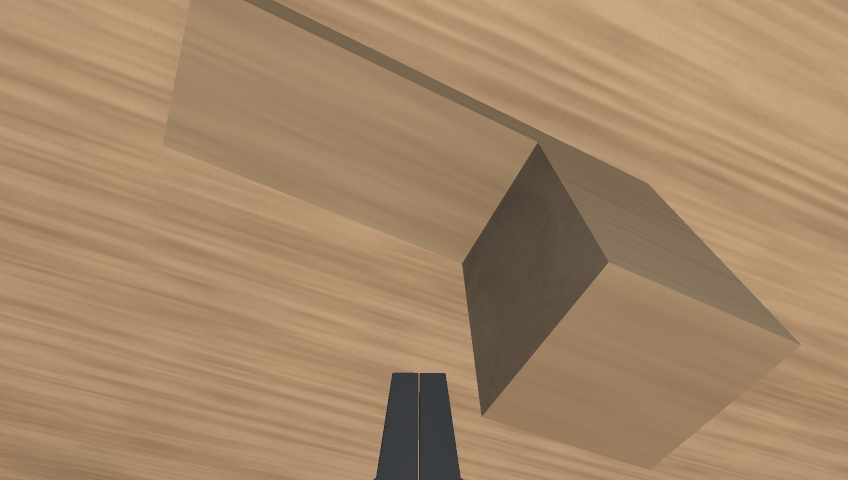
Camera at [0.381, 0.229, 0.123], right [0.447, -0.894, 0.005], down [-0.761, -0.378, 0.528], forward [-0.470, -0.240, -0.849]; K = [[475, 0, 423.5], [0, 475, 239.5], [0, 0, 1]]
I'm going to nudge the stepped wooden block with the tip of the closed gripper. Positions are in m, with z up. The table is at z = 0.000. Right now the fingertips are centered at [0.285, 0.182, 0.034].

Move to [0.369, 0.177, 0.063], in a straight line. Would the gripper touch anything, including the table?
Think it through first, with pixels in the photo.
Path of the gripper's tip: [418, 394] to [703, 218]
Height above the table: 0.034 m to 0.063 m
After 0.019 m, a finger hits the stepped wooden block at [532, 432].
Answer: Yes.

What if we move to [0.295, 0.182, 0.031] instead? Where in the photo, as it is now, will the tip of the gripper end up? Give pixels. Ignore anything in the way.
[434, 365]

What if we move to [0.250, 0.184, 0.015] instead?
[368, 410]
